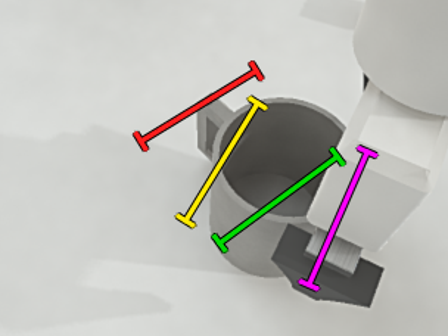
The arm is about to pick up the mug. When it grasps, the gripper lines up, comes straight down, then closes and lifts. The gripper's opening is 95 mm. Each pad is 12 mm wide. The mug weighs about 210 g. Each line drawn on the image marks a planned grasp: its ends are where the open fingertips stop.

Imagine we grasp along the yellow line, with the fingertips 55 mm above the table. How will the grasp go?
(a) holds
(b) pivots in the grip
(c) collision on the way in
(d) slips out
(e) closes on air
a
